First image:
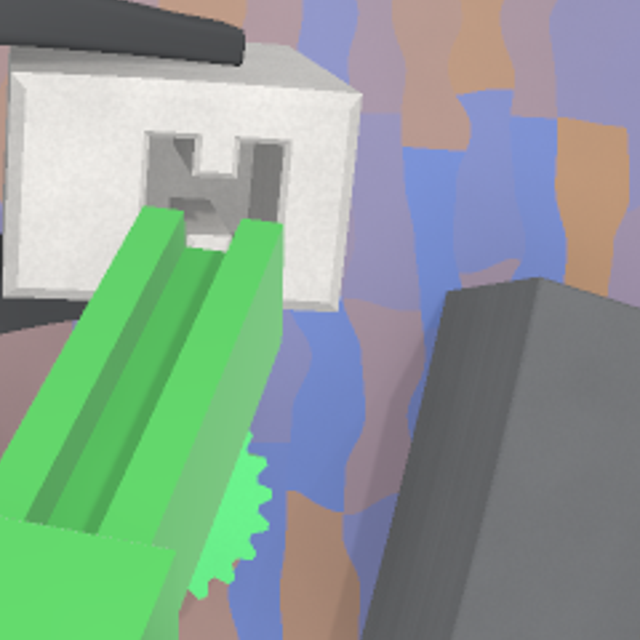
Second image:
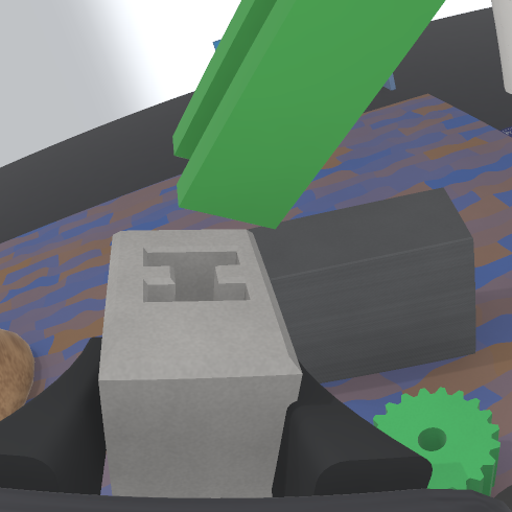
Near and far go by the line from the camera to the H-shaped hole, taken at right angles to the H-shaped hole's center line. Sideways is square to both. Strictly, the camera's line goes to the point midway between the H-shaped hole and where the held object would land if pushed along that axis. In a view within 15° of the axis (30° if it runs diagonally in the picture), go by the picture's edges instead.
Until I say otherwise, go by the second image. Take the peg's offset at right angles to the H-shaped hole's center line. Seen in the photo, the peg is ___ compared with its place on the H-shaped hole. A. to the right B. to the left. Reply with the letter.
A

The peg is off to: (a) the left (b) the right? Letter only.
b

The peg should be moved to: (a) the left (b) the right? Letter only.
a

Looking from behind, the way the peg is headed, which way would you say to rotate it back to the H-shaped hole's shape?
Clockwise.

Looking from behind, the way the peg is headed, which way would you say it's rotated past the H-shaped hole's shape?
Counterclockwise.

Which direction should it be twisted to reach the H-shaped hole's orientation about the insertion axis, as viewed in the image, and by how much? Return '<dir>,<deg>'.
clockwise,5

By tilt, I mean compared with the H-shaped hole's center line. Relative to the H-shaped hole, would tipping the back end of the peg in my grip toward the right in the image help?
No

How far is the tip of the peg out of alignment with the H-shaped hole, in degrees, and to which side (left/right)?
22 degrees, left

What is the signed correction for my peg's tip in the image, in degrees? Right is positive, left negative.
22°

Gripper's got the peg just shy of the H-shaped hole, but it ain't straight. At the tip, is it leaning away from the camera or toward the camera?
Away

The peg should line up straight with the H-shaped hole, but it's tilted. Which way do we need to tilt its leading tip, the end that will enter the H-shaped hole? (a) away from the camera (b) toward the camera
b

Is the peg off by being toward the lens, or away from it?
Toward the lens, 1.7 mm.

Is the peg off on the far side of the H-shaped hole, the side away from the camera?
No

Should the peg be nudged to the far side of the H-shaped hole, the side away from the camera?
Yes
